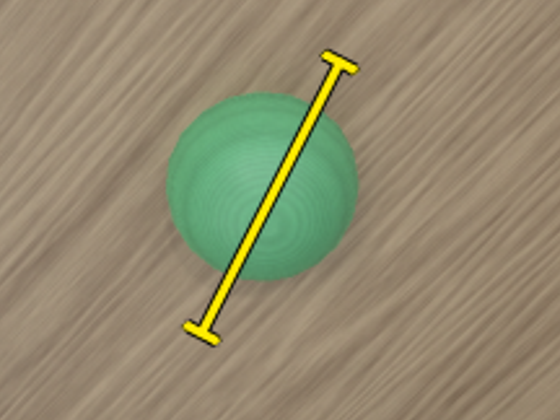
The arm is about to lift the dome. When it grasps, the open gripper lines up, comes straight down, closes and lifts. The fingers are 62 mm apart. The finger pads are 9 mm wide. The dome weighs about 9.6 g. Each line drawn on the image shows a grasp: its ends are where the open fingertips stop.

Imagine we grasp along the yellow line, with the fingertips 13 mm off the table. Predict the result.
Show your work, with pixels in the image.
Open fingertips: (201, 333) and (339, 62)
Way in: clear.
The fingers overlap it by 7 mm from their tips.
They meet a corner or a slope.
That's too steep for friction to hold.
Answer: It slips out of the fingers as they lift.
